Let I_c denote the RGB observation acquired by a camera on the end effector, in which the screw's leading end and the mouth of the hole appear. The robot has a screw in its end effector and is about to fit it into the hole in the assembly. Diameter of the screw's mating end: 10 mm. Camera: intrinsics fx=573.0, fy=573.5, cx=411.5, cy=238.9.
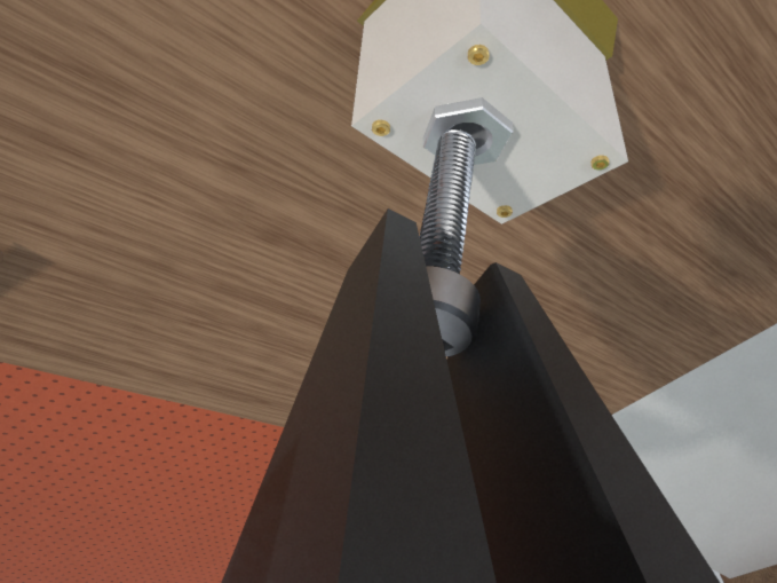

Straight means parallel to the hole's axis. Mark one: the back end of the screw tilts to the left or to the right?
left
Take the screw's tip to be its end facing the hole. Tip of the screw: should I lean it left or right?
Left.
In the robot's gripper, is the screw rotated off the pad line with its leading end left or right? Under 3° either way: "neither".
neither
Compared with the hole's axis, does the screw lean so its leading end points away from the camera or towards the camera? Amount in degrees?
10° away
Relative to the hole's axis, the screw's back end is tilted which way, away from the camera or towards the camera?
Towards
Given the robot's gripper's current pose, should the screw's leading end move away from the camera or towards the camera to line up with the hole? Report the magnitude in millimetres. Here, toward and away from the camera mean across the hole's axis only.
1.5 mm away
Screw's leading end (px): (456, 144)
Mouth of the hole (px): (467, 140)
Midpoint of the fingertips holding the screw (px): (434, 268)
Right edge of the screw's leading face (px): (475, 145)
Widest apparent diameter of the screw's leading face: 38 px
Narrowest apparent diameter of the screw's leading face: 30 px
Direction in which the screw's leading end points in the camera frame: [0.15, -0.73, 0.66]
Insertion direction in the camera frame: [0.03, -0.84, 0.54]
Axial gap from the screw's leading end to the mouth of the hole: 2.6 mm
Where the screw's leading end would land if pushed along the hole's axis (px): (456, 136)
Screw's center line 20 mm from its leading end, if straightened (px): (457, 208)
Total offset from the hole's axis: 3.0 mm
